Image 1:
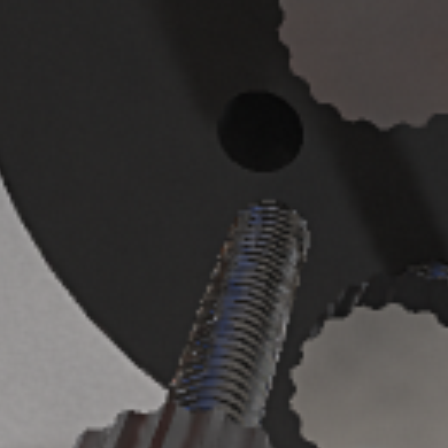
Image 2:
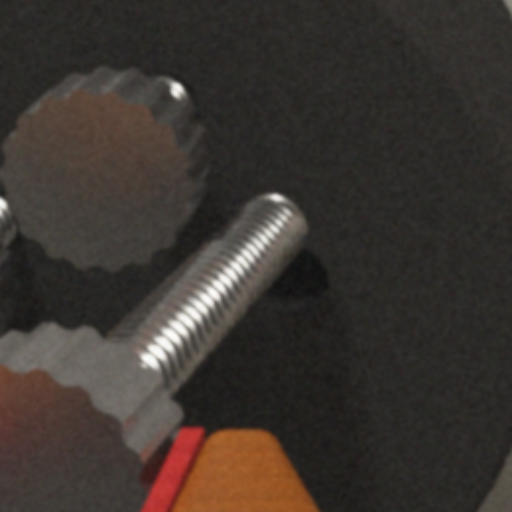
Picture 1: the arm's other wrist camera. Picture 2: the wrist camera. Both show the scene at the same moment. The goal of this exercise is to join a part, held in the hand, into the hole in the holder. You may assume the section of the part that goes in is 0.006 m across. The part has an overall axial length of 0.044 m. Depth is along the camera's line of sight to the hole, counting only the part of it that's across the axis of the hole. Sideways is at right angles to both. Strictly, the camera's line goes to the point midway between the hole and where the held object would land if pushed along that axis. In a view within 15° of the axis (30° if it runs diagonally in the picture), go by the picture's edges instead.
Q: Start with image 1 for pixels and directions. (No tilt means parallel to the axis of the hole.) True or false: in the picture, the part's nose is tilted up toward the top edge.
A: True

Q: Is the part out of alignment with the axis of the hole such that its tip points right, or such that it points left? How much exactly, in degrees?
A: left, 8 degrees

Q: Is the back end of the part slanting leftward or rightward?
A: It slants rightward.

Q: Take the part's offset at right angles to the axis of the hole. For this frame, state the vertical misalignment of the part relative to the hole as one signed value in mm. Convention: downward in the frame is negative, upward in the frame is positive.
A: -6.9 mm
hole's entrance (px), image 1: (260, 131)
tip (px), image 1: (270, 234)
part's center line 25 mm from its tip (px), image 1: (218, 396)
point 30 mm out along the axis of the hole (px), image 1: (123, 282)
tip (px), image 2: (274, 226)
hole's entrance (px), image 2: (290, 281)
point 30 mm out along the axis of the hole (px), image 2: (213, 467)
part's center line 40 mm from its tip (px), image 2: (57, 450)
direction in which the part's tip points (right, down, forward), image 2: [0.12, -0.23, 0.97]
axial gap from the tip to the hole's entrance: 4.3 mm
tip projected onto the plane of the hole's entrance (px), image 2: (283, 207)
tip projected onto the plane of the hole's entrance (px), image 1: (285, 214)
